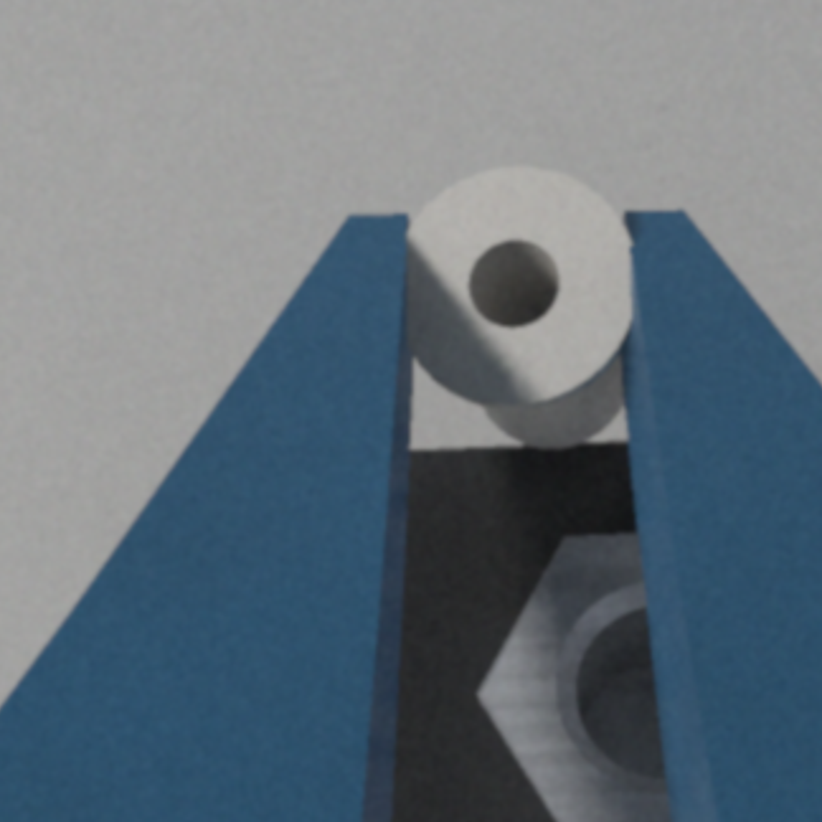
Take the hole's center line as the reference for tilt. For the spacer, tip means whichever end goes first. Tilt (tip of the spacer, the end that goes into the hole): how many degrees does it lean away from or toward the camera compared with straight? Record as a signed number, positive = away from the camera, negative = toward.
10°

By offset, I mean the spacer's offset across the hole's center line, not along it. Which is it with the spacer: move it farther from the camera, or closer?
Move it closer to the camera, 29.0 mm.

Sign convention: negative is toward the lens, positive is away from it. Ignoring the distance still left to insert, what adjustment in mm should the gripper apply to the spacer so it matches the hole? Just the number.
-29.0

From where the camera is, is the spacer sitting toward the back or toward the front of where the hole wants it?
back

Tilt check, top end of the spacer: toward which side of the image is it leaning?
Left

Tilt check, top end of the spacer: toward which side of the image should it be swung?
Right

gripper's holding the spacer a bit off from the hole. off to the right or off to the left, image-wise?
to the left
